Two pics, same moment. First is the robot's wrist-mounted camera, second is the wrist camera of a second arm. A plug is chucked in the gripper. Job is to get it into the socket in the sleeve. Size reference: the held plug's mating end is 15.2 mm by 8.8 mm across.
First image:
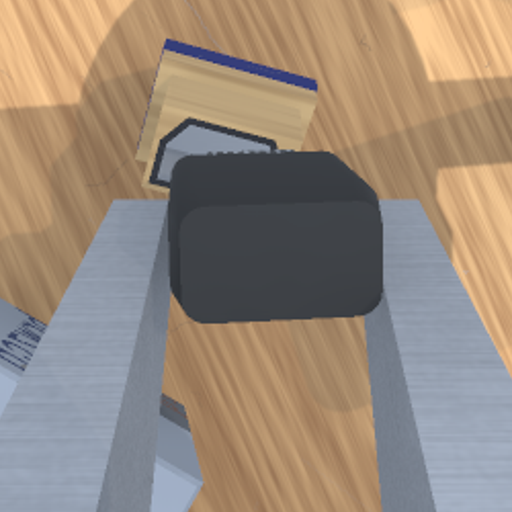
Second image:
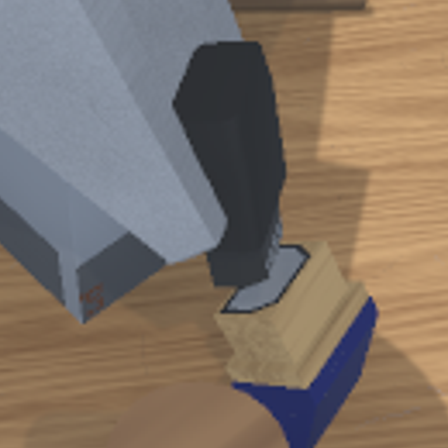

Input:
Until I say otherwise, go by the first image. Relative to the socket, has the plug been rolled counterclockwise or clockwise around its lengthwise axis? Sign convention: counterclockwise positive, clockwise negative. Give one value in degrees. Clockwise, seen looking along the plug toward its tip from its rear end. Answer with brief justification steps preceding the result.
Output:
Across its tip, its midline runs from (190, 187) to (311, 182)
Matched to the socket, that would run from (192, 169) to (309, 199)
So it's rolled about 17° counterclockwise
Final answer: 17
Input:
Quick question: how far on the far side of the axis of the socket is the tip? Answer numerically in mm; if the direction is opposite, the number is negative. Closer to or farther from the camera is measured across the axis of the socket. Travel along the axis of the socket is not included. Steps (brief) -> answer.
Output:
The first image: tip at (251, 184), socket at (221, 164)
The second image: tip at (250, 255), socket at (269, 278)
Let g be the gap along the axis, d the offset away from the first image's camera, and s the offset to the right in the first image
s ≈ 4.1 mm
In the first image it looks 2.1 mm out along the axis: 0.46 g + 0.89 d - 0.04 s = 2.1
In the second image it looks 4.8 mm out along the axis: 0.85 g + 0.31 d - 0.43 s = 4.8
Solving: g = 8.4 mm, d = -1.8 mm
Final answer: -1.8
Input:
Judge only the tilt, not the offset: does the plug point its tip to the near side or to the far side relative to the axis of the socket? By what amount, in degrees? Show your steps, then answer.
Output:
If it were straight, the plug would be seen about 29° from end-on
It's seen about 12° from end-on
Its rear end leans 29 - 12 = 17° to the near side, so its tip points to the far side
Final answer: Far side, 17°
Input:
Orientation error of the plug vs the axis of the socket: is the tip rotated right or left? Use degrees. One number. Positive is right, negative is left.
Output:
-4
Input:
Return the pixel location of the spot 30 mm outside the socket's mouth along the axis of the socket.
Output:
(206, 298)
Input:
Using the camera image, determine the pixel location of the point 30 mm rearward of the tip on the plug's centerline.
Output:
(277, 250)
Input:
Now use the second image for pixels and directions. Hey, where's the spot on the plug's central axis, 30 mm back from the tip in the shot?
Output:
(219, 103)
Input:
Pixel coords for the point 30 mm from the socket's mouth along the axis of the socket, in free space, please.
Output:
(194, 133)
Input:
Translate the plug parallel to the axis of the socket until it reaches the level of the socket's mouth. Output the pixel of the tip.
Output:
(270, 293)
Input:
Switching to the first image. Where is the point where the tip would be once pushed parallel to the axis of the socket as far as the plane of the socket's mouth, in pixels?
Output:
(252, 155)
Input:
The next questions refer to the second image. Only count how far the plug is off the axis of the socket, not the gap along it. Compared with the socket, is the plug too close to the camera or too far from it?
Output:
Too close
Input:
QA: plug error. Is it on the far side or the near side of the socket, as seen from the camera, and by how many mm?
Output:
Near side, 4.4 mm
